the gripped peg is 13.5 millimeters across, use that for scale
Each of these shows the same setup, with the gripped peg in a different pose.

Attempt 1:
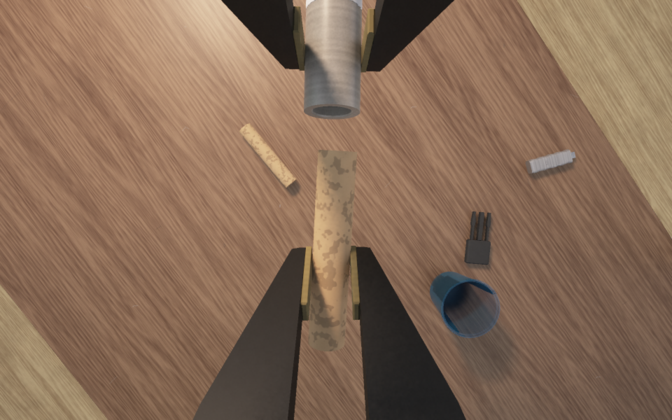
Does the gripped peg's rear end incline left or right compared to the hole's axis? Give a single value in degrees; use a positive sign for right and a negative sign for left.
-2

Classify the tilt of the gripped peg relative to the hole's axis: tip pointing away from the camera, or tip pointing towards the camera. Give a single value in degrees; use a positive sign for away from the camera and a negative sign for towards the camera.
-9

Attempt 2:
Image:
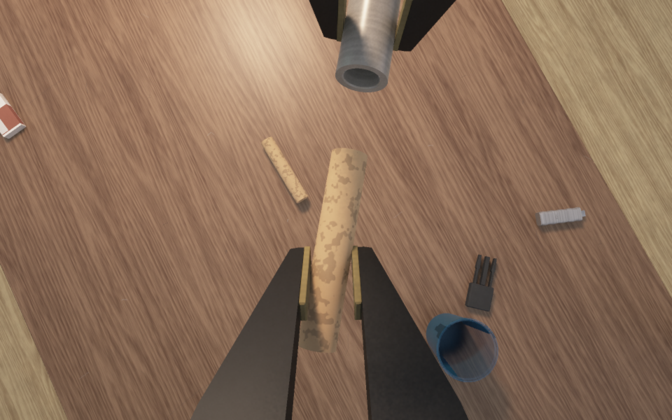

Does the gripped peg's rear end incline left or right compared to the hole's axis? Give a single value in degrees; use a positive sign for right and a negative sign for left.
0

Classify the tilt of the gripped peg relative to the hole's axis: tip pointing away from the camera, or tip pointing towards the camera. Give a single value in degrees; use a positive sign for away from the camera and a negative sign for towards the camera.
-2

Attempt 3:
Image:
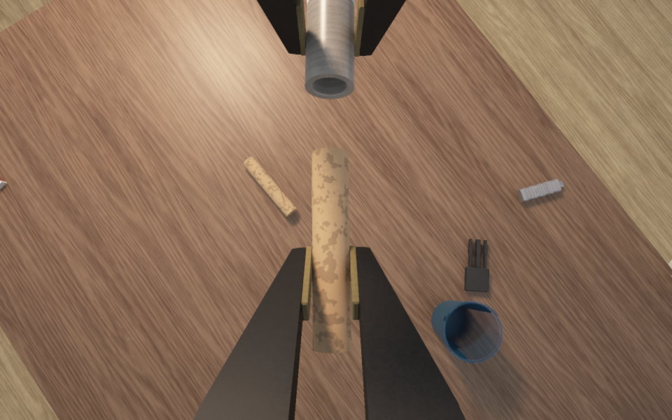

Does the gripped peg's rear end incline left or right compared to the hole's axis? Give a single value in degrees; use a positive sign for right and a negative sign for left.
1

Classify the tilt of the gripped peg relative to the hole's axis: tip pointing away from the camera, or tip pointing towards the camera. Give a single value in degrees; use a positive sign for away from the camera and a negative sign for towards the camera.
-2

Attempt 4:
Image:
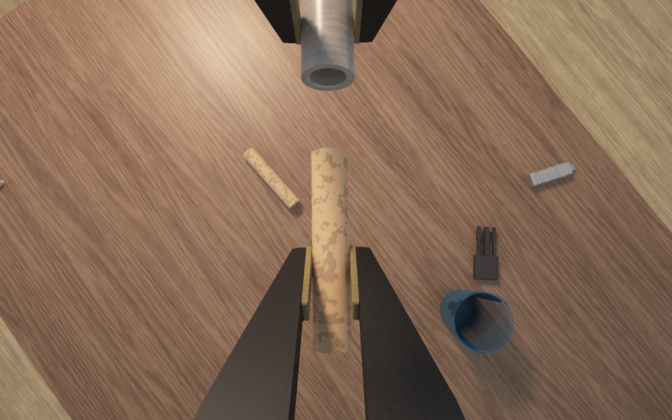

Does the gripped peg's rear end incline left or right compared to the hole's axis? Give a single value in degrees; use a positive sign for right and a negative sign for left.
0

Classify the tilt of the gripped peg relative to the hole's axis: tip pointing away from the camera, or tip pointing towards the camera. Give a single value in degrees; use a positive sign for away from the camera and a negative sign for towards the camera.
1

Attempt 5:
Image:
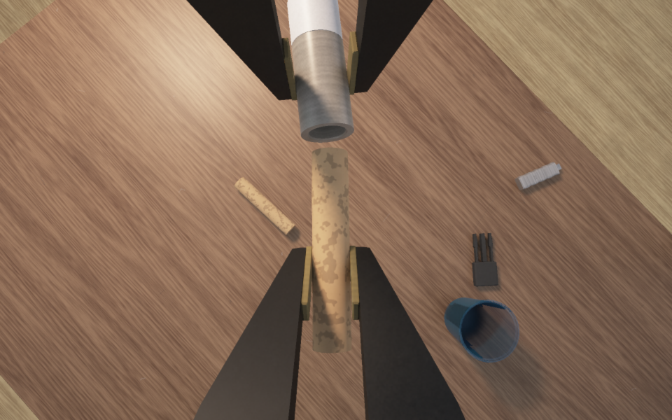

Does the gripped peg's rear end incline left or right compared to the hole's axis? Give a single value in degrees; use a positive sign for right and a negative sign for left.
-6

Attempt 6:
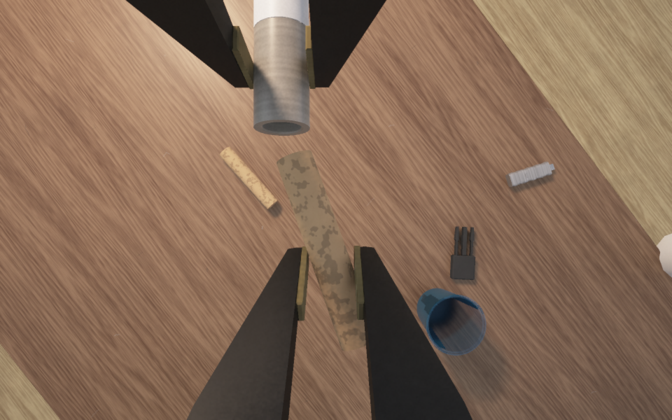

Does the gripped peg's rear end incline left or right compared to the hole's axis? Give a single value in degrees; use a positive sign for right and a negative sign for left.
19

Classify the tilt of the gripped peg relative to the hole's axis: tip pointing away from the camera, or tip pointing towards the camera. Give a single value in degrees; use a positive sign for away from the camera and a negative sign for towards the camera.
2

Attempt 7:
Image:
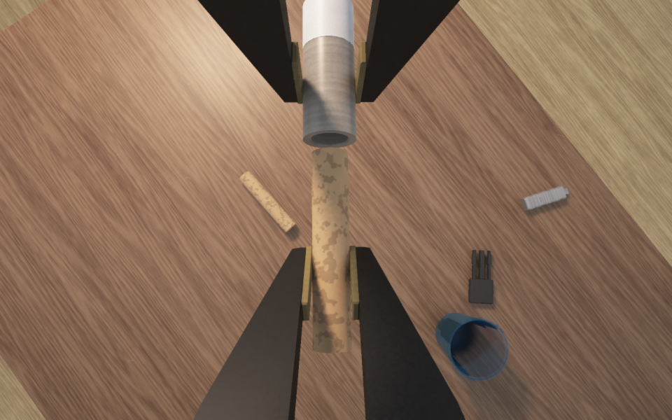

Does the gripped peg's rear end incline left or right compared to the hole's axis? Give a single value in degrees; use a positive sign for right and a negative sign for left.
0

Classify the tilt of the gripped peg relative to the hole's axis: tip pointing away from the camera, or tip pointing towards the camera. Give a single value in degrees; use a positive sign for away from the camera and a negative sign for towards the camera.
0

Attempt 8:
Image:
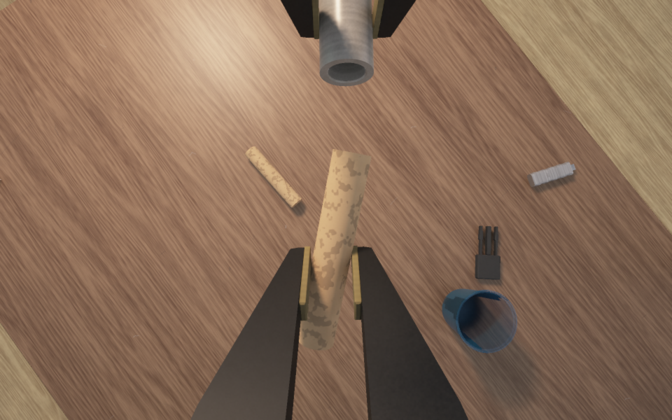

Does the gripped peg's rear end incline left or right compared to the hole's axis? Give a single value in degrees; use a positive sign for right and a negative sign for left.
-12

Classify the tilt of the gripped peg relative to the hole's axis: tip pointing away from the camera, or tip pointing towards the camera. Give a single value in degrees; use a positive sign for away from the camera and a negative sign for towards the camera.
-17
